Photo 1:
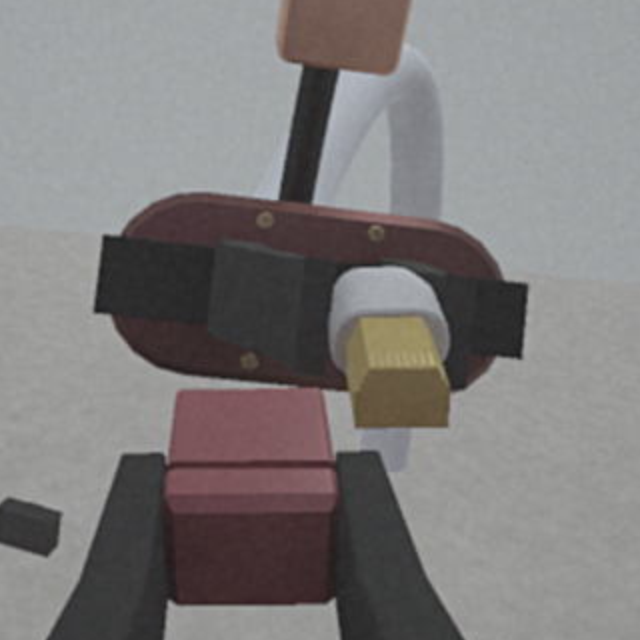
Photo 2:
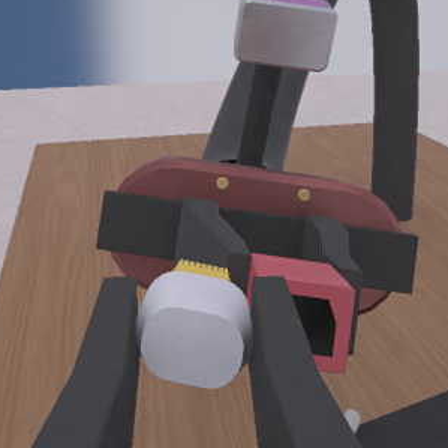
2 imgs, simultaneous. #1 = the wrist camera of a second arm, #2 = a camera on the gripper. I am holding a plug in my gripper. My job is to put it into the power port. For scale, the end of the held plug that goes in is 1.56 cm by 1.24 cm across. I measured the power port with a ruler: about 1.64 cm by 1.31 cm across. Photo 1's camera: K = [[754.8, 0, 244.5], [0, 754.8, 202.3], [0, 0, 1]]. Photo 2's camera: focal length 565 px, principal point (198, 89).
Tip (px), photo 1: (402, 399)
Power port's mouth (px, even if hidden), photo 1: (249, 438)
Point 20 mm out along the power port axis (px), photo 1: (249, 365)
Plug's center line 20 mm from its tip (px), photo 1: (386, 331)
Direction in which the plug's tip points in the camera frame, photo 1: [-0.04, 0.40, -0.92]
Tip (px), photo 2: (199, 290)
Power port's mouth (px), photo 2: (301, 324)
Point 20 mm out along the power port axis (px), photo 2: (319, 358)
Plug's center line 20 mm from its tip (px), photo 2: (195, 319)
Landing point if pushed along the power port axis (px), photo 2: (199, 286)
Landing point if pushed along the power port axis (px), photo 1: (406, 411)

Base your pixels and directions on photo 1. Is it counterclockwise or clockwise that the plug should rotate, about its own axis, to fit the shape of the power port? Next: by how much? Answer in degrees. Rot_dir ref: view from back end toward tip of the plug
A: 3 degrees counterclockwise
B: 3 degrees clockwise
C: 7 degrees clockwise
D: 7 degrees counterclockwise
A

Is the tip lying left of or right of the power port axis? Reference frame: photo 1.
Right

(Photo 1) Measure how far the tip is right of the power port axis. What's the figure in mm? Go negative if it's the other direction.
25.6

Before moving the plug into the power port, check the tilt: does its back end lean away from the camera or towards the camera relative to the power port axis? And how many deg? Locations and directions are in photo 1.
0 degrees

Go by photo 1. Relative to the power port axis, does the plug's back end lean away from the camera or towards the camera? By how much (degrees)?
0 degrees

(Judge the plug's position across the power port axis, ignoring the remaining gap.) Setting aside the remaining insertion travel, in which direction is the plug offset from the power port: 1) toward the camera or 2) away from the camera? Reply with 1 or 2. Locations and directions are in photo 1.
1

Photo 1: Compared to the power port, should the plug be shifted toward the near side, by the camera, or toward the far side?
Toward the far side, 1.1 mm.

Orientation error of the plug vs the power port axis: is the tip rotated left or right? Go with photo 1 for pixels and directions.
Left

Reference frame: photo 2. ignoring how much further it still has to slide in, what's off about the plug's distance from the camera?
it's too close

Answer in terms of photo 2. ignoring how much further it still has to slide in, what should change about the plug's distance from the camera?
make it farther

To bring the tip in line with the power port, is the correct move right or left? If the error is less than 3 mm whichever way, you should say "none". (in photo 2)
Right

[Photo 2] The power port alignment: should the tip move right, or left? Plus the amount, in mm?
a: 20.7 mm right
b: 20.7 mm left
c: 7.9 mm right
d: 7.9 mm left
a
